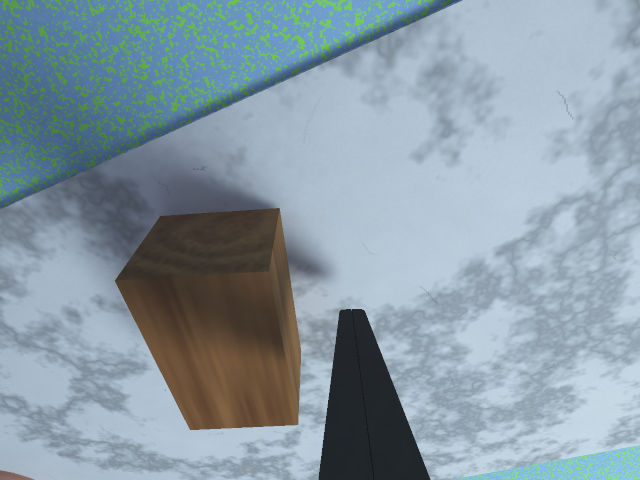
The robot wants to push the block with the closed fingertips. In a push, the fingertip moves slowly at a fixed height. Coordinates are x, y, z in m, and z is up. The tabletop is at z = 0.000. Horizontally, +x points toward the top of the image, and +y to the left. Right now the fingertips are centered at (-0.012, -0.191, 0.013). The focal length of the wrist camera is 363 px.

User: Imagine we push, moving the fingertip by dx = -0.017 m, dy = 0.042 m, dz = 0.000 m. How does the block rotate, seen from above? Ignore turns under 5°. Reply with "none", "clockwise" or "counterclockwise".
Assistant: clockwise

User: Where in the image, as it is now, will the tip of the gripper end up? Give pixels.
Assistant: (238, 346)

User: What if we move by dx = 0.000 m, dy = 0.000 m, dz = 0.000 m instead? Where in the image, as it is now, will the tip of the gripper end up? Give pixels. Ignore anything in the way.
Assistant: (350, 313)

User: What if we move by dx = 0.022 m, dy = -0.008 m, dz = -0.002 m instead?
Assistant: (380, 259)

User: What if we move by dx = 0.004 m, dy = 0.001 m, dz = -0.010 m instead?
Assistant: (347, 284)
